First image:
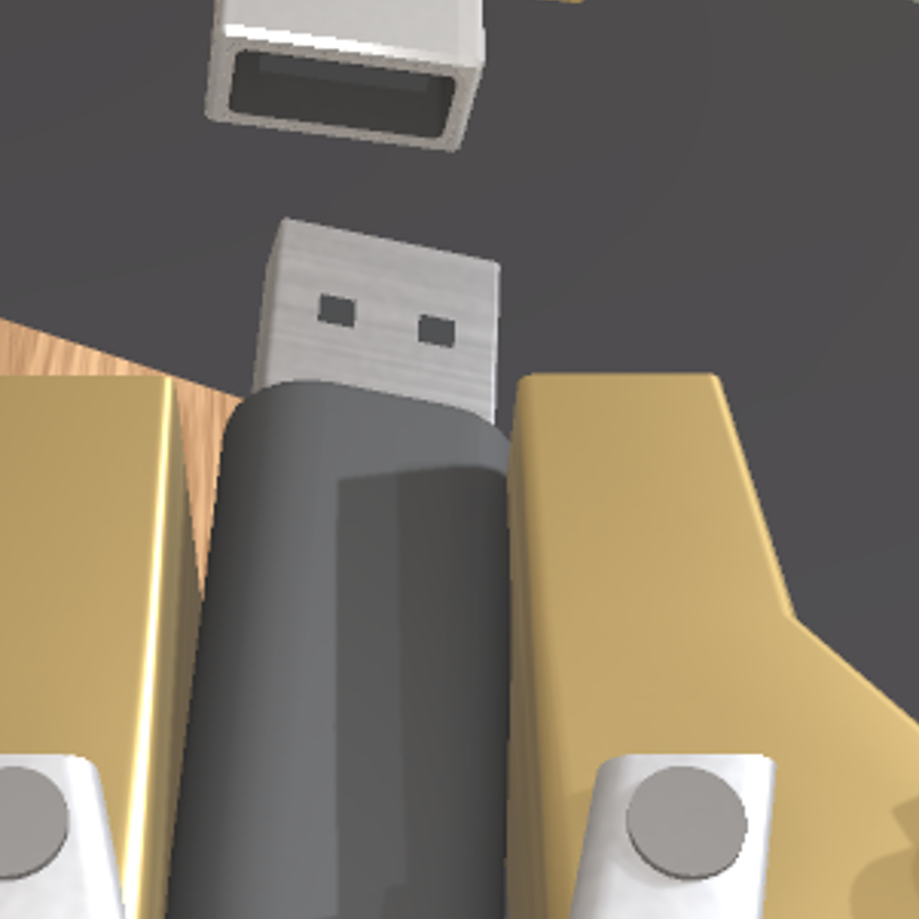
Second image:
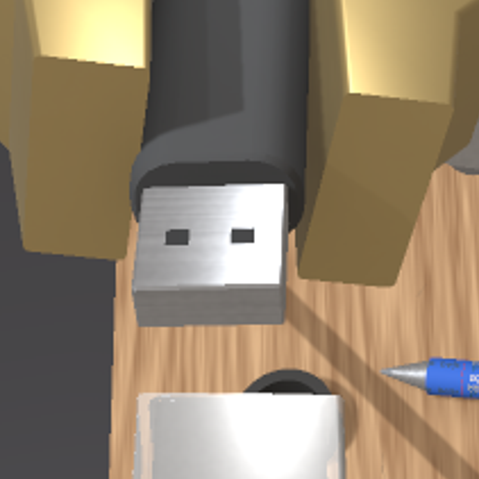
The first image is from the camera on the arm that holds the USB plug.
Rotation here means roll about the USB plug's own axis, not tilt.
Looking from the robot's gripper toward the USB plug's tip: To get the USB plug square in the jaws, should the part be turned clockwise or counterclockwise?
Counterclockwise
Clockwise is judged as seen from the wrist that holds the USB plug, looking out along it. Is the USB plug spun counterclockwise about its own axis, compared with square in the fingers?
No
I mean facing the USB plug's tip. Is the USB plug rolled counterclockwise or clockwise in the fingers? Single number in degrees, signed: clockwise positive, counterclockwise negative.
-13
